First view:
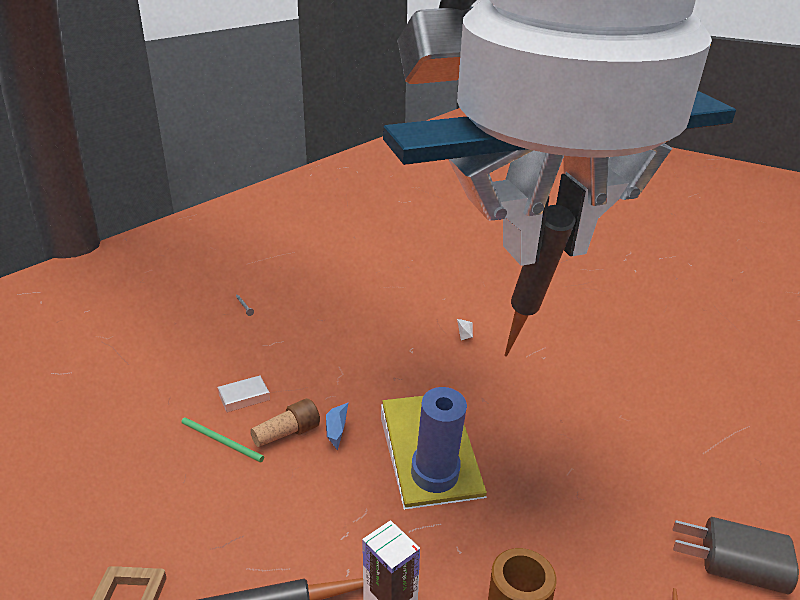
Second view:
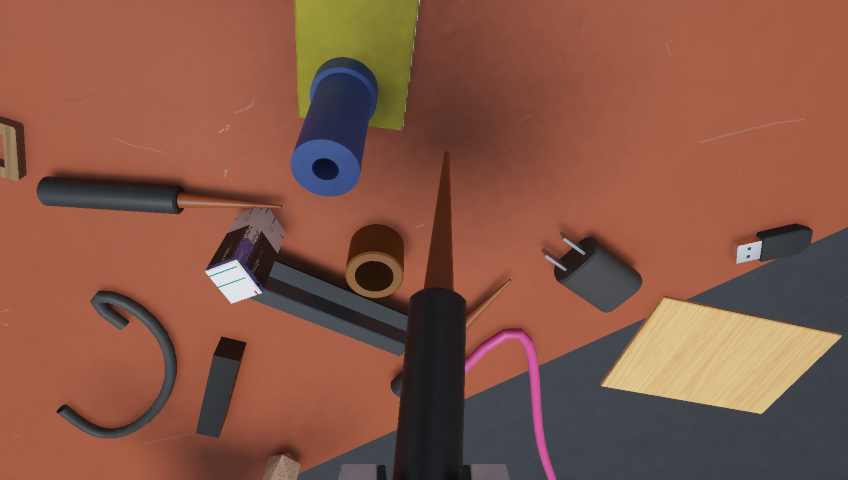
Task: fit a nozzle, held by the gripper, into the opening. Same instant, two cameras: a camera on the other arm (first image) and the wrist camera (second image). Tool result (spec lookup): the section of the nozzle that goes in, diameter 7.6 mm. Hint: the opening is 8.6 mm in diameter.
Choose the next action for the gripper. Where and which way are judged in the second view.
Swing the nozzle's tail end 15° toward the camera, pivoting on its leading end. Shift the nozzle 36.1 mm left and 18.8 mm away from the camera. Then slide it straight in.
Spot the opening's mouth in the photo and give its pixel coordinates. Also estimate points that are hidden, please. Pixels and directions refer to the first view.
(444, 403)
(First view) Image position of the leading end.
(505, 355)
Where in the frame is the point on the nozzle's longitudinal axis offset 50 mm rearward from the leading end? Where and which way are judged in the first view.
(526, 299)
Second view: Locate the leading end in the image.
(446, 152)
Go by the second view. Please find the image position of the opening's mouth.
(325, 169)
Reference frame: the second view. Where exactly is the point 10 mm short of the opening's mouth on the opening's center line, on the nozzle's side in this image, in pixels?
(320, 188)
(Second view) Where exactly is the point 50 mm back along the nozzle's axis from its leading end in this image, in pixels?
(437, 312)
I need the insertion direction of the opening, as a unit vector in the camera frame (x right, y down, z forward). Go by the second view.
[0.00, -0.69, 0.73]
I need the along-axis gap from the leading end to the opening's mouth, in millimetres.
10.4 mm
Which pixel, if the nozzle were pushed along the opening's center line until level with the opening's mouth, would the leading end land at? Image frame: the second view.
(445, 133)
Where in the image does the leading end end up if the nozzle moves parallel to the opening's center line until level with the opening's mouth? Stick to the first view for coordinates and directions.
(502, 369)
